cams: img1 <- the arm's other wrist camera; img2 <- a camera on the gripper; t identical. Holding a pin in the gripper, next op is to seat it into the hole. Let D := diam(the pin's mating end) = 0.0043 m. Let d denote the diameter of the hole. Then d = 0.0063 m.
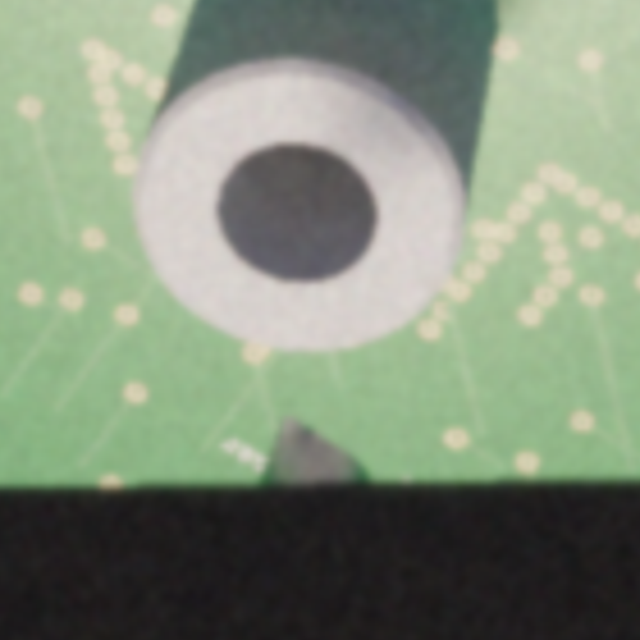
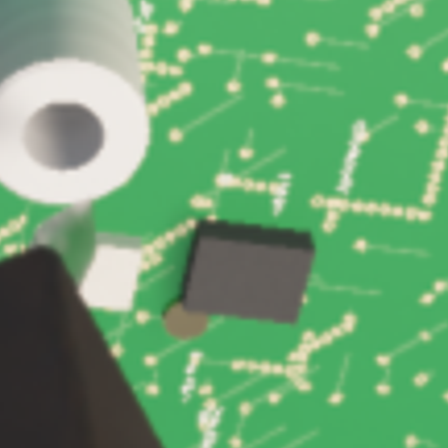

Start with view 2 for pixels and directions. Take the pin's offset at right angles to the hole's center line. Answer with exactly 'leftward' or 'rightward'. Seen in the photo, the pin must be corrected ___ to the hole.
leftward
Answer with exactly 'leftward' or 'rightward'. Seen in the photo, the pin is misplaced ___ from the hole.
rightward
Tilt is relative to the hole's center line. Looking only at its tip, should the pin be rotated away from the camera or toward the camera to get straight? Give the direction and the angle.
Toward the camera, 12°
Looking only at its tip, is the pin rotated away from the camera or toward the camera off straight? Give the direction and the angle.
Away from the camera, 12°
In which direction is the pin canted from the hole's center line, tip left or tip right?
Right
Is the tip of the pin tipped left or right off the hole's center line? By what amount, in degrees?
Right, 16°
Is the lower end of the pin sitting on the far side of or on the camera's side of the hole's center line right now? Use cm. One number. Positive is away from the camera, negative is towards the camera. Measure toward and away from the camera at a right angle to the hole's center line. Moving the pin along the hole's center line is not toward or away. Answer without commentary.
-0.2
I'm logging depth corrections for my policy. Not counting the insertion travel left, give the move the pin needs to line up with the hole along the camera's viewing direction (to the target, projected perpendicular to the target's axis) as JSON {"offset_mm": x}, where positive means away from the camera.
{"offset_mm": 2}
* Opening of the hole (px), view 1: [297, 213]
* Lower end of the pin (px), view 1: [288, 423]
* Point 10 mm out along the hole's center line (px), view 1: [256, 372]
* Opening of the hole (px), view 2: [63, 136]
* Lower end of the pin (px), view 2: [88, 201]
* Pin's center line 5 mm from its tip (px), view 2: [70, 235]
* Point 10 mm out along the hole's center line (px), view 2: [69, 222]
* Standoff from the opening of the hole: 1.0 cm
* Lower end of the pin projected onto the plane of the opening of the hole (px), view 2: [81, 115]
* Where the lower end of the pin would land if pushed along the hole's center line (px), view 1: [328, 258]
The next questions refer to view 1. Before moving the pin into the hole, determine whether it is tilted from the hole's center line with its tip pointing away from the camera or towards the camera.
Away
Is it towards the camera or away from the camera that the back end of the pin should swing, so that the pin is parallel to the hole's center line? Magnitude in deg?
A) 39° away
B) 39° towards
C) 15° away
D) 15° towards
C
